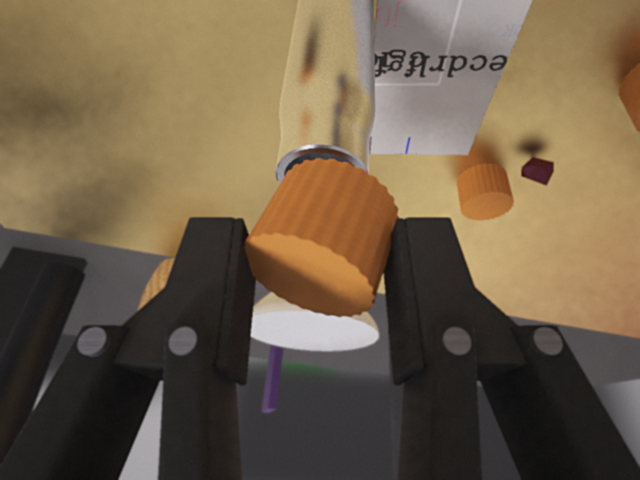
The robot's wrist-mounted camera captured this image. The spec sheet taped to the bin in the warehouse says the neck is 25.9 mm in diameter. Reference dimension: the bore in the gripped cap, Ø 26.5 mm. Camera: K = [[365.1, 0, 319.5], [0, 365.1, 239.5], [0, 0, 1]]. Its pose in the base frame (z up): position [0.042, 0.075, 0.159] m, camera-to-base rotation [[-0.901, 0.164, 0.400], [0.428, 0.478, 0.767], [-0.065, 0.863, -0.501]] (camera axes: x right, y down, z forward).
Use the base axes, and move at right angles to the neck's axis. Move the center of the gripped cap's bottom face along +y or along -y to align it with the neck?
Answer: +y
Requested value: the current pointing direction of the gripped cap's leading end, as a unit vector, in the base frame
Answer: [-0.21, 0.21, -0.95]
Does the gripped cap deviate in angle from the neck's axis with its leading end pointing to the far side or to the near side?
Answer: Far side
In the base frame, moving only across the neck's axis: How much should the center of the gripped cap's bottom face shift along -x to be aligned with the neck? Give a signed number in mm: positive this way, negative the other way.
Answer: -6.6
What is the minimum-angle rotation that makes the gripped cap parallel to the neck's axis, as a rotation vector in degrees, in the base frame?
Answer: [-12, -12, 0]
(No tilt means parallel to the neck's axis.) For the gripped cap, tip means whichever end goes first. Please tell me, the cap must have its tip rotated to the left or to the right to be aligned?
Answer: To the left.
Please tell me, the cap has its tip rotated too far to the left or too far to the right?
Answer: Too far to the right.
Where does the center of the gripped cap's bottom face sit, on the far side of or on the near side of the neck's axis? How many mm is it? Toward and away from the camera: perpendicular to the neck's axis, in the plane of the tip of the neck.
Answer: 5.3 mm to the near side
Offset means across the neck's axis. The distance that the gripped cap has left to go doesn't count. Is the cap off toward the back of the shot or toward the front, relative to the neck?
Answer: Toward the front
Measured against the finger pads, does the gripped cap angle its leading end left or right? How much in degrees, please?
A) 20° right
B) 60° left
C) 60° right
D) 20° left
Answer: A
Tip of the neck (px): [321, 179]
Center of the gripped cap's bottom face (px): [338, 207]
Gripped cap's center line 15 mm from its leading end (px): [317, 254]
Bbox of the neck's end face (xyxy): [277, 147, 366, 205]
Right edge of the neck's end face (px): [366, 182]
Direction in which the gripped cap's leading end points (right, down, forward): [0.35, -0.76, 0.55]
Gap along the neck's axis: 12.8 mm
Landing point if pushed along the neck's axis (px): [340, 168]
